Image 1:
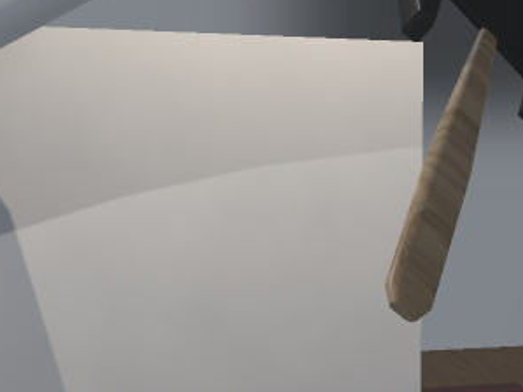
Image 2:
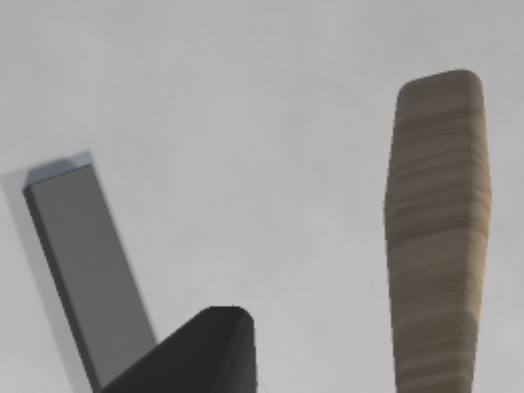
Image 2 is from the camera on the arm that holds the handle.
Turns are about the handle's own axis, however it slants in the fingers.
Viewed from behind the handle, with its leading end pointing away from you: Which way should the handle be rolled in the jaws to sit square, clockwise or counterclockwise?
clockwise
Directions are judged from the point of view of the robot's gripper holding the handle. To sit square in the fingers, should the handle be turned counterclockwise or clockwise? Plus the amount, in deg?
clockwise, 13°
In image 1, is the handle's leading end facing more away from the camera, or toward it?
toward
